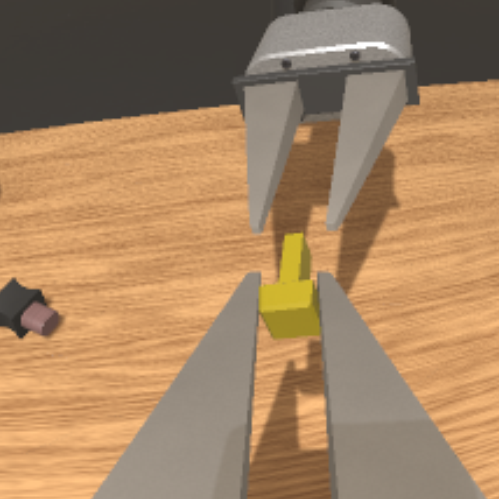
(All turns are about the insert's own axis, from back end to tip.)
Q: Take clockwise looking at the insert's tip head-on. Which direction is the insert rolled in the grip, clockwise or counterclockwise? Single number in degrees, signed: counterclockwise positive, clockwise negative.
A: -16

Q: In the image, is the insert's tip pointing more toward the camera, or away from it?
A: Away
